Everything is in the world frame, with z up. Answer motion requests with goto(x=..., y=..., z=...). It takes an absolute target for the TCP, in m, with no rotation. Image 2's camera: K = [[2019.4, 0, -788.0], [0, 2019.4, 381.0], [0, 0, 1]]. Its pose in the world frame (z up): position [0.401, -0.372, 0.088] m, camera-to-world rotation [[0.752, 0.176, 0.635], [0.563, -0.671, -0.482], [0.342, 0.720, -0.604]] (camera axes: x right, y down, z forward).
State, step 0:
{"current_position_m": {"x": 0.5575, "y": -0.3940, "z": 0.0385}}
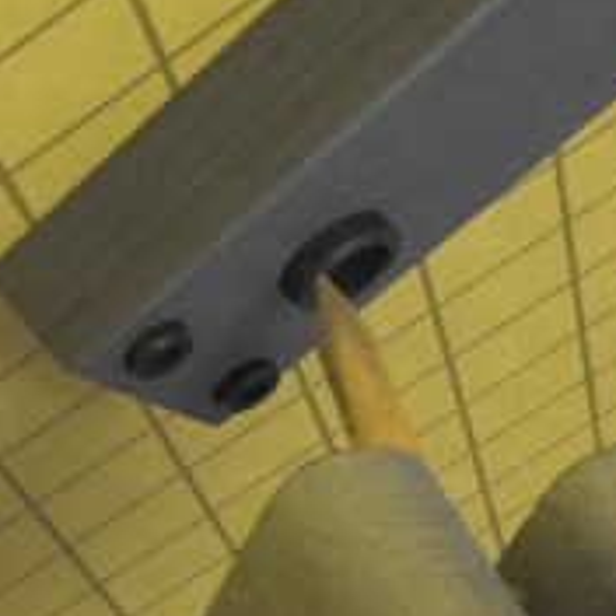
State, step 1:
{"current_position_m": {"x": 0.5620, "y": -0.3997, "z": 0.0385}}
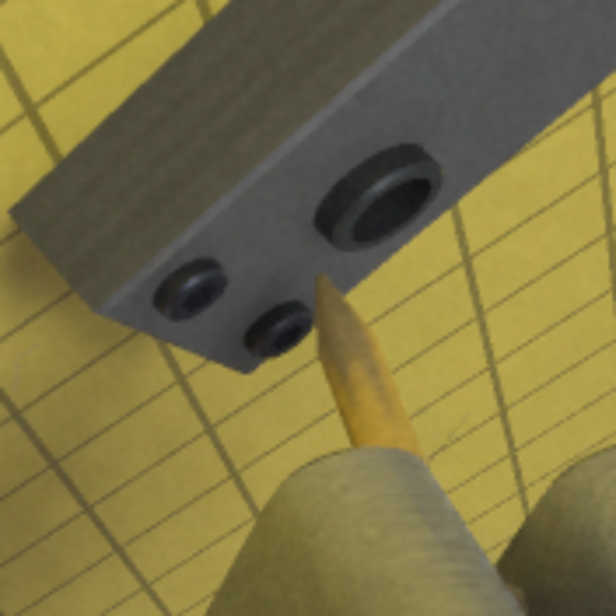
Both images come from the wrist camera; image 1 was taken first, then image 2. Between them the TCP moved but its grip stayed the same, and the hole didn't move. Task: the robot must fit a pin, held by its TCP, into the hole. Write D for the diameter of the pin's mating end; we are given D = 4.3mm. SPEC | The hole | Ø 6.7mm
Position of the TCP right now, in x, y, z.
{"x": 0.5620, "y": -0.3997, "z": 0.0385}
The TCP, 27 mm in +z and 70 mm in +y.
goto(x=0.5620, y=-0.3297, z=0.0655)
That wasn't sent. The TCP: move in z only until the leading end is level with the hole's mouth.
goto(x=0.5620, y=-0.3997, z=0.0382)
